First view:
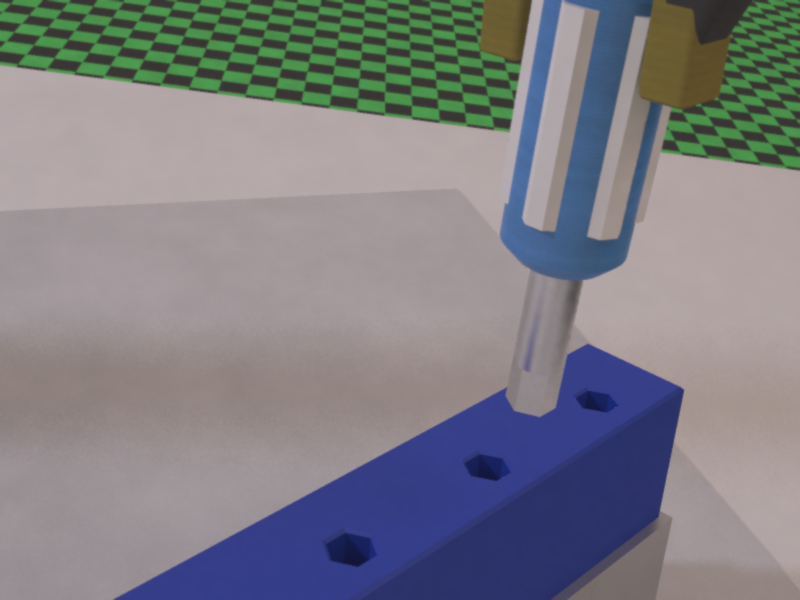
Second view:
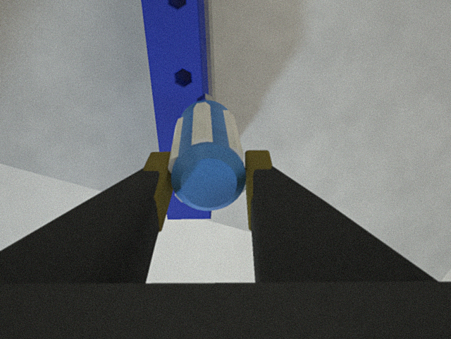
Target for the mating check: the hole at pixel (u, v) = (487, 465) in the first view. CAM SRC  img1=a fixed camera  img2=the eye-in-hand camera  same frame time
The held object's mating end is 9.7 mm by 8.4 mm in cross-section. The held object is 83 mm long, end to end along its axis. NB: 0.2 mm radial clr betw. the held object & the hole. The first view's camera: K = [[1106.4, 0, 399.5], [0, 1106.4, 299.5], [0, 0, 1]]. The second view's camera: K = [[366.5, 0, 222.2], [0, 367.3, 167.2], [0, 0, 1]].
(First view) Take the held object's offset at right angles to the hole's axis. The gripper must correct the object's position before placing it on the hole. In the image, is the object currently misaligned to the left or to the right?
To the right
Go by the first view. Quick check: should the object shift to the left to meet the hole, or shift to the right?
It should shift to the left.
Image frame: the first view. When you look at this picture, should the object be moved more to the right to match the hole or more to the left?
left
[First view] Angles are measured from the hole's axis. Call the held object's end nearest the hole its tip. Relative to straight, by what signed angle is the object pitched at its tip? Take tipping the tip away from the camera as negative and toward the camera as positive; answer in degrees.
-2°
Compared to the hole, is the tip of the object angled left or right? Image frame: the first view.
Left.
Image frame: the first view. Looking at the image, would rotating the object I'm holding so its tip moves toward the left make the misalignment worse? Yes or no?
Yes
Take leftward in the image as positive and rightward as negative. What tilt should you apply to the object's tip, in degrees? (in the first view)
-4°
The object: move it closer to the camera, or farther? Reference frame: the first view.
Farther
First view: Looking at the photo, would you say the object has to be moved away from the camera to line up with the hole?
Yes
